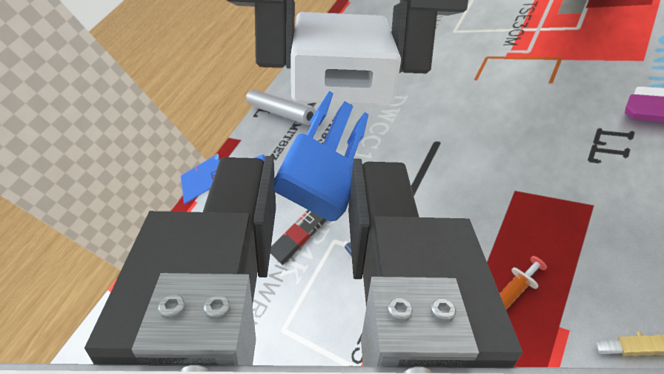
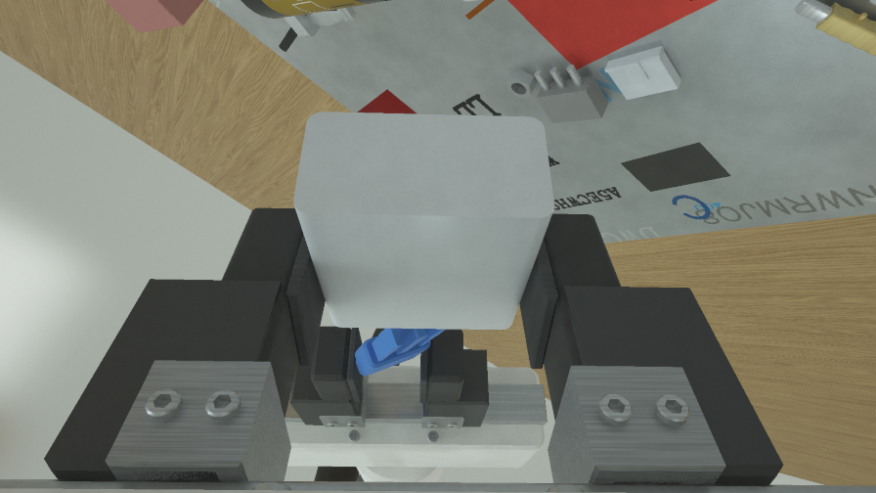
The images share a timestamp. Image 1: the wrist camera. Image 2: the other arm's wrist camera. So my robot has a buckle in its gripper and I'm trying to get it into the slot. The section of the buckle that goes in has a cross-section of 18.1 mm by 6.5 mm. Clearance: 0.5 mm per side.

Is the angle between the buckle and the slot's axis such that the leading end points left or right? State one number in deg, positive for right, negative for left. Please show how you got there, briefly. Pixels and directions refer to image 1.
Leading end at (345, 108)
30 mm back along its center line: (321, 165)
If it were straight, that would be at (349, 157)
The difference has a component of 29.0 px left
At about 3.29 px/mm, that's 29.0 / 3.29 = 8.8 mm
Its back end leans asin(8.8 / 30) = 17° that way, so its leading end points right
=> 17
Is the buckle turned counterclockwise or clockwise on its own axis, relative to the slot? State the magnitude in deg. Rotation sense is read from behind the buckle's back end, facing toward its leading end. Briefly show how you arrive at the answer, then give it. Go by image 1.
Across its leading end, its midline runs from (325, 97) to (364, 120)
Matched to the slot, that would run from (323, 104) to (367, 113)
So it's rolled about 25° clockwise
=> Clockwise, 25°
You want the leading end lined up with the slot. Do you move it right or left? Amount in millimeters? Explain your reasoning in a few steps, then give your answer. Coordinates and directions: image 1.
Leading end at (345, 108), slot at (348, 78)
Gap along the axis ≈ 23.3 mm
Pushed straight in, it lands at (342, 80)
Its miss has a component of 6.2 px left
Scale that way ≈ 2.52 px/mm
Offset = 6.2 / 2.52 = 2.5 mm
=> Right, 2.5 mm
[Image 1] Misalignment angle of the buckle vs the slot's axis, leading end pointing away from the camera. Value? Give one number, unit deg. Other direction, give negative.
-7
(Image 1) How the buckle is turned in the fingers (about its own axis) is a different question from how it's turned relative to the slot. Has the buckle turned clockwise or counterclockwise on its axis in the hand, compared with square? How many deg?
Clockwise, 23°
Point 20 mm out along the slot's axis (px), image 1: (351, 102)
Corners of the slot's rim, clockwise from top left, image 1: (325, 68), (373, 70), (371, 88), (324, 86)
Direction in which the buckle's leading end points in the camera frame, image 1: [0.26, -0.71, 0.66]
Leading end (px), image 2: (419, 325)
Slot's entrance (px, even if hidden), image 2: (428, 292)
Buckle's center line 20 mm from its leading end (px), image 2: (402, 340)
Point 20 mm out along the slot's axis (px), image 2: (427, 324)
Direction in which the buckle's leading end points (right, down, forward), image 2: [0.30, -0.35, -0.89]
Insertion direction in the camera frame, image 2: [0.03, -0.52, -0.85]
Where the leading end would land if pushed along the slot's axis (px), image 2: (419, 288)
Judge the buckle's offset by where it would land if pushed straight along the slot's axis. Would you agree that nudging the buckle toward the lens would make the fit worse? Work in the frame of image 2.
No
